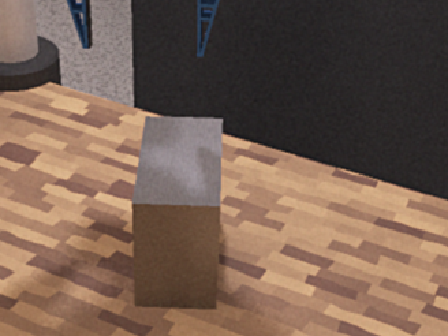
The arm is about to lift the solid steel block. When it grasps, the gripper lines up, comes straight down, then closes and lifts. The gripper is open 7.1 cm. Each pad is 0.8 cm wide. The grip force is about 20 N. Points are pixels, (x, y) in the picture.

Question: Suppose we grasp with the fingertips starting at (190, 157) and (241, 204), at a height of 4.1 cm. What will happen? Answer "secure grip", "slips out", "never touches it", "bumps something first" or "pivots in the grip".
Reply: slips out
